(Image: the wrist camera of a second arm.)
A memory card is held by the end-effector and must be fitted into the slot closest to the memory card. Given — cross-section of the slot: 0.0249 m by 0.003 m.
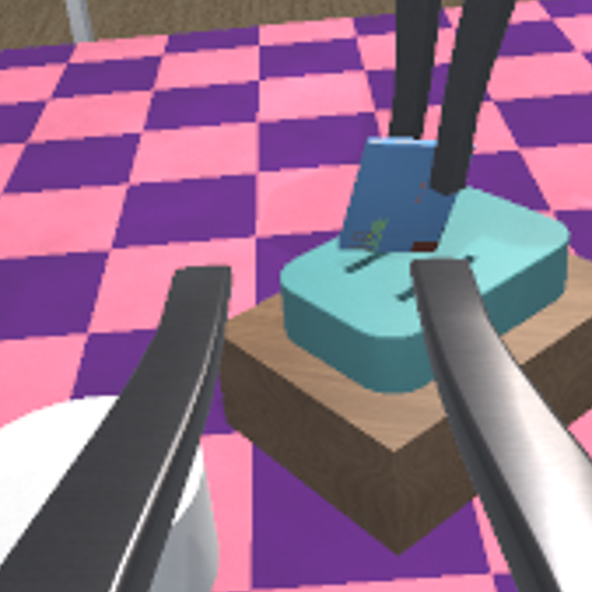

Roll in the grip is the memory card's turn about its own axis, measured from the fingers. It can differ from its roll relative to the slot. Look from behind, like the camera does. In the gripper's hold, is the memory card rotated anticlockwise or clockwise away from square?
It's rotated clockwise by 30 degrees.

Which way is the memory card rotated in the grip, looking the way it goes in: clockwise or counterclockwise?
clockwise

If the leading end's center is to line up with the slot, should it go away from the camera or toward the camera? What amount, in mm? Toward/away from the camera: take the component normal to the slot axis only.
Away, 3.3 mm

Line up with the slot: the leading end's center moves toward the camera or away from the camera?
Away

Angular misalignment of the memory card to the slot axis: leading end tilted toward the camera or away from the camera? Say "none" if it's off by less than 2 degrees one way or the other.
Away

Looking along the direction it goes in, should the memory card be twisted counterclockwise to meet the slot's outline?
Yes.
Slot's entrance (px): [384, 251]
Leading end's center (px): [386, 248]
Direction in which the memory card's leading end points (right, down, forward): [-0.16, 0.70, 0.70]
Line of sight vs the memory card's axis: 48 degrees
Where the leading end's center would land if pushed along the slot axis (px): [387, 258]
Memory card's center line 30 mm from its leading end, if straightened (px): [382, 131]
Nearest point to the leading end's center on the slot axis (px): [383, 242]
